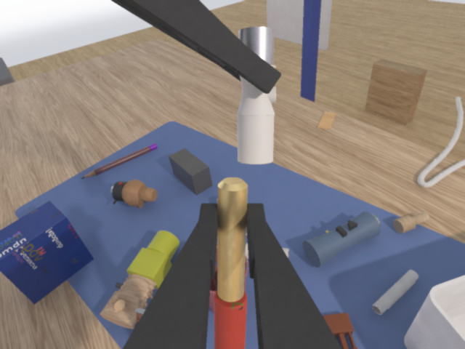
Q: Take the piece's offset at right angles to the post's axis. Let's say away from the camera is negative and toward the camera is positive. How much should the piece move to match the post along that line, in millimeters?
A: +24 mm
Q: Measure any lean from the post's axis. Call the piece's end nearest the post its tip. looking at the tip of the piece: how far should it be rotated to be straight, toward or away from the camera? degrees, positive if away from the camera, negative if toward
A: +6.2°
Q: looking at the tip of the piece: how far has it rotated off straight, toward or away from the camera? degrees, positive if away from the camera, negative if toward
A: -6.2°
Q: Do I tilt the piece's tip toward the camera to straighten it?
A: No.
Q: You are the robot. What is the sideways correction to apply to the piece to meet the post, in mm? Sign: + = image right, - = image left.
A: -9 mm
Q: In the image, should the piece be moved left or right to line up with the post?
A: Left
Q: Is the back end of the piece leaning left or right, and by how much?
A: Left, 1.8°
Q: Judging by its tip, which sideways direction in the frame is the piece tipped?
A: Right
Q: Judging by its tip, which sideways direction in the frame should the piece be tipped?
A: Left
